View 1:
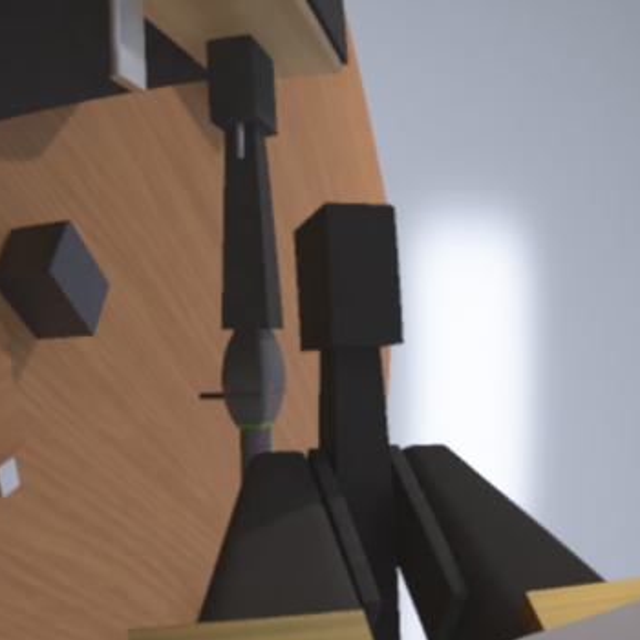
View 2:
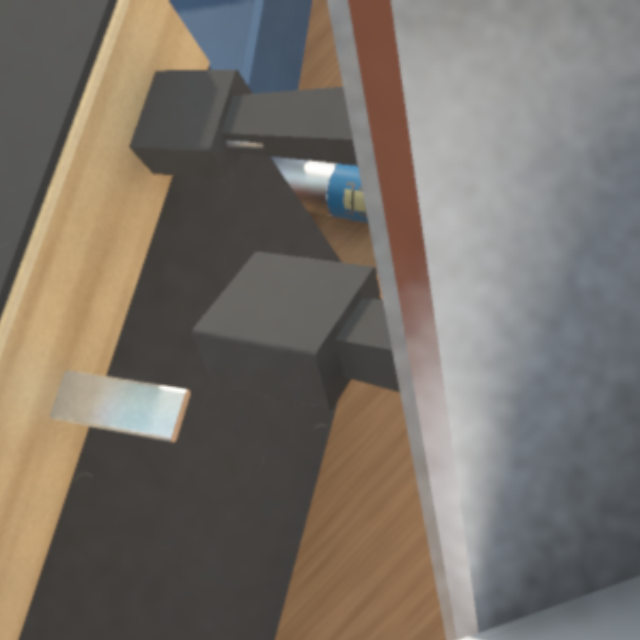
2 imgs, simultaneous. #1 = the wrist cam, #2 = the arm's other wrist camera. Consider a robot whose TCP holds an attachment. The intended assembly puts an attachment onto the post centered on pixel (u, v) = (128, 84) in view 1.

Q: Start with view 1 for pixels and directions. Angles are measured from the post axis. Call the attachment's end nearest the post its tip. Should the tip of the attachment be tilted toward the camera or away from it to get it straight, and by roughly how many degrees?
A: Toward the camera, 4.0°
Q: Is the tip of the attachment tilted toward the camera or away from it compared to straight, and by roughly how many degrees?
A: Away from the camera, 4.0°
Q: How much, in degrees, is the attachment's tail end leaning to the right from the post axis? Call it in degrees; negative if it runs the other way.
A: 1.1
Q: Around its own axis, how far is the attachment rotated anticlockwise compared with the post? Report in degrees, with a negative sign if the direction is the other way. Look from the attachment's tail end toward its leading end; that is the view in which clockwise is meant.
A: -26.2
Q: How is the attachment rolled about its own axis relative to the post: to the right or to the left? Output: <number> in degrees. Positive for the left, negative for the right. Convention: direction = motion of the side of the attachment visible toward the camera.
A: -26.2
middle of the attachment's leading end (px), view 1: (340, 217)
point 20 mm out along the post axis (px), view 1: (135, 266)
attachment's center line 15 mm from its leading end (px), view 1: (349, 360)
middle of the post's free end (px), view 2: (180, 415)
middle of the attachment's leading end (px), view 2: (232, 317)
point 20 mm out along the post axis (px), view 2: (324, 441)
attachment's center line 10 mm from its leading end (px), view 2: (319, 331)
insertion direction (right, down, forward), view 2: [-0.90, -0.15, 0.41]
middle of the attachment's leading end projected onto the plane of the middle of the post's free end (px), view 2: (109, 302)
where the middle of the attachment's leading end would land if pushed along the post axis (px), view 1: (332, 77)
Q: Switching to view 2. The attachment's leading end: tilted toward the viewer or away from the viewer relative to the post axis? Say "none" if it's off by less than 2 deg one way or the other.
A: away
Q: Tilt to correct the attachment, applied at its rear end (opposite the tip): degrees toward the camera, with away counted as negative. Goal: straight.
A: -3.1°
